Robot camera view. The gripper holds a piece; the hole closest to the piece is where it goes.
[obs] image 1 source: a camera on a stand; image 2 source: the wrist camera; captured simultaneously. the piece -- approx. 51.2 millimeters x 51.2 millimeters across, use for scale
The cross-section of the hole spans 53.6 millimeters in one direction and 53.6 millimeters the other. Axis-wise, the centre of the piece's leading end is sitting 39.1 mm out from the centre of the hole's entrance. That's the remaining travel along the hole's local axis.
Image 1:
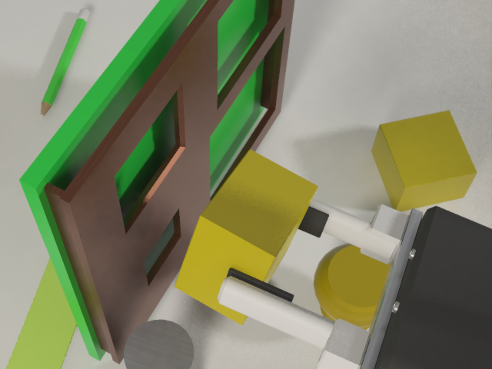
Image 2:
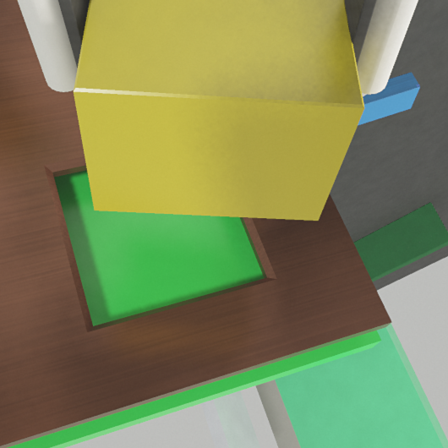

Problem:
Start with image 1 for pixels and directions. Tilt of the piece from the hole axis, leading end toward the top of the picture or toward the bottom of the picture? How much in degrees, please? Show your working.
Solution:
Leading end at [211, 217]
30 mm back along its center line: [268, 249]
If it were straight, that would be at [269, 247]
The difference has a component of 2.4 px toward the bottom of the picture
At about 2.2 px/mm, that's 2.4 / 2.2 = 1.1 mm
Its tail end leans asin(1.1 / 30) = 2° that way, so its leading end points toward the top of the picture
So: 2° up
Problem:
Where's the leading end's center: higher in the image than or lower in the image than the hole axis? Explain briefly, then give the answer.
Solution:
Leading end at [211, 217], hole at [153, 160]
Gap along the axis ≈ 39.1 mm
Pushed straight in, it lands at [139, 180]
Its miss has a component of 24.1 px toward the bottom of the picture
Scale that way ≈ 2.12 px/mm
Offset = 24.1 / 2.12 = 11.4 mm
So: lower
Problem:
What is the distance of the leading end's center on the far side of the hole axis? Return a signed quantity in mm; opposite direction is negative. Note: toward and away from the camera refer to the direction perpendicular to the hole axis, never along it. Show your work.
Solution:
Image 1: leading end at [211, 217], hole at [153, 160]
Image 2: leading end at [208, 133], hole at [157, 220]
Let g be the gap along the axis, d the offset away from image 1's camera, and s the offset downward in image 1
s ≈ 11.4 mm
In image 1 it looks 35.6 mm out along the axis: 0.95 g + 0.31 d = 35.6
In image 2 it looks 11.7 mm across the axis (right is positive): -0.68 d + 0.73 s = 11.7
Solving: g = 39.1 mm, d = -5.0 mm
So: -5.0
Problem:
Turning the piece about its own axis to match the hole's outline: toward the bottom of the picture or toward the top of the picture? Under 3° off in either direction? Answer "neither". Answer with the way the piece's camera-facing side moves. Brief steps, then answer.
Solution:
Across its leading end, its midline runs from [186, 252] to [234, 185]
Matched to the hole, that would run from [183, 262] to [238, 175]
So it's rolled about 20° toward the top of the picture
So: down
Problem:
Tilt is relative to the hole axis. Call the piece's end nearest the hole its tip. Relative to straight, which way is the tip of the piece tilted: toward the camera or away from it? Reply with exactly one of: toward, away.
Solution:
toward
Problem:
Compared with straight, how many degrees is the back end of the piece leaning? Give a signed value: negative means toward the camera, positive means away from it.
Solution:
+5°
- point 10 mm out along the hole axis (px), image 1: [171, 169]
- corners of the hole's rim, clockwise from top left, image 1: [180, 88], [183, 148], [127, 229], [117, 175]
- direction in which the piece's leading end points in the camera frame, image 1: [-0.87, -0.48, 0.12]
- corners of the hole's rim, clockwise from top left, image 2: [51, 168], [211, 135], [268, 274], [92, 323]
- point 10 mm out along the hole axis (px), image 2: [158, 204]
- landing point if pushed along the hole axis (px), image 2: [195, 210]
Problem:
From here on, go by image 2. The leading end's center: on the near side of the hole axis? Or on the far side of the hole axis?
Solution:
far side
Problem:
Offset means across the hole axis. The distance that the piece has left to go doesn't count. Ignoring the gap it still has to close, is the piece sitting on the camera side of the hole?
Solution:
No
